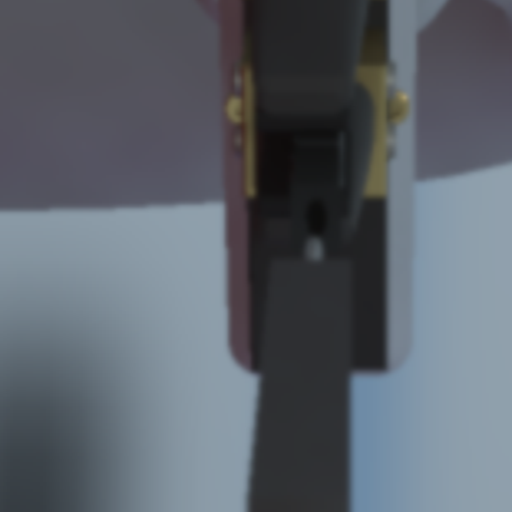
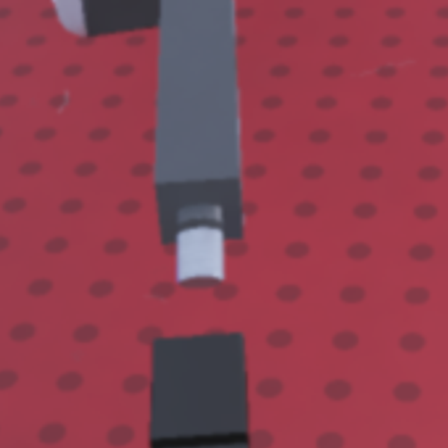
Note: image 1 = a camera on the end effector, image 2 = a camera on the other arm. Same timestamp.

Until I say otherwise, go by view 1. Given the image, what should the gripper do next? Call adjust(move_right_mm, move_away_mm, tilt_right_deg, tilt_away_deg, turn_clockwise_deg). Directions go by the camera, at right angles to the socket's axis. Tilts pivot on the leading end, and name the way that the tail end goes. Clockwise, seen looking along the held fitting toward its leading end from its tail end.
adjust(0.0, 0.0, 0, 0, 0)
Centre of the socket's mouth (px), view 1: (316, 218)
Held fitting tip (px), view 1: (314, 255)
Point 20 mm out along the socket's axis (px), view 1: (311, 310)
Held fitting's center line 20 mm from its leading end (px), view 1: (308, 357)
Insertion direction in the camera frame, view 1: [-0.07, -0.35, 0.93]
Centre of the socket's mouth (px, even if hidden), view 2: (200, 357)
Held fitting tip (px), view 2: (200, 282)
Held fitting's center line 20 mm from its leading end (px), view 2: (199, 138)
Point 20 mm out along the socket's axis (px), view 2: (199, 196)
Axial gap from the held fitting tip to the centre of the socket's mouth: 8.7 mm
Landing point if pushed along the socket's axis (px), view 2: (200, 357)
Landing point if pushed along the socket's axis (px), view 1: (316, 218)
